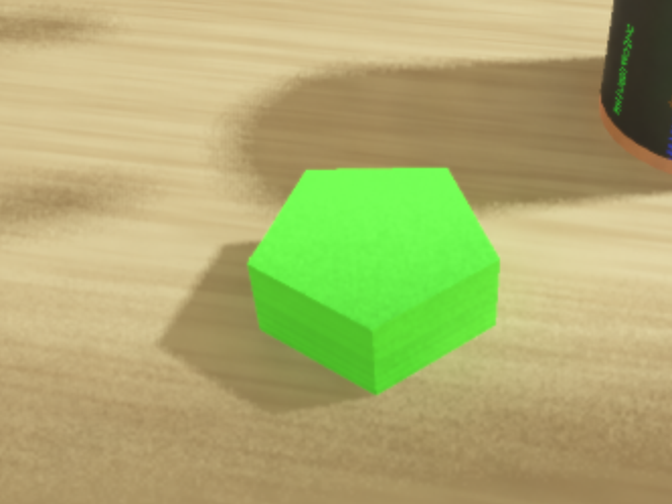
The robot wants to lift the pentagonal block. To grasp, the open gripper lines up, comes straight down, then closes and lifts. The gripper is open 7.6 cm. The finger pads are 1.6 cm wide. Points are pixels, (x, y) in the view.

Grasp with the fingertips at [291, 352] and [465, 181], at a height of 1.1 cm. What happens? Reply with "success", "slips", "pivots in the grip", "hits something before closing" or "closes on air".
success
